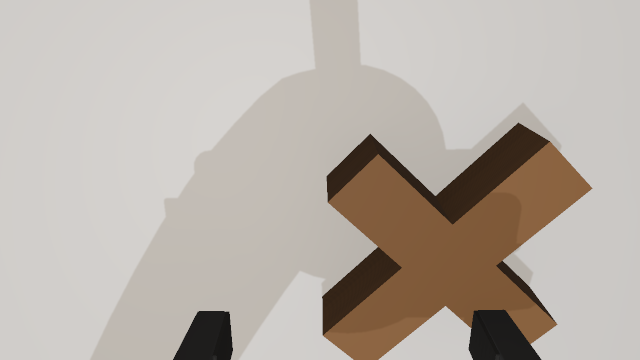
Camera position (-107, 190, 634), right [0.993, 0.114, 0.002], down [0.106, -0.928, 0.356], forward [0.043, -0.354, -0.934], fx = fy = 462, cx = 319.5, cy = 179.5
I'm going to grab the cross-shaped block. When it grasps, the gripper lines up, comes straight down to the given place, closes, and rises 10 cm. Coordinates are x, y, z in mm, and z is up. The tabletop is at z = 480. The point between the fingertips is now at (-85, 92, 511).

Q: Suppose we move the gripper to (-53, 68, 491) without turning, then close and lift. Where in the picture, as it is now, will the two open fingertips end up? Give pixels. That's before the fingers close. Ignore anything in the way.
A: (320, 355) and (521, 354)

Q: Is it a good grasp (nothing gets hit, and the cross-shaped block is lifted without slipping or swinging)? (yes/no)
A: no
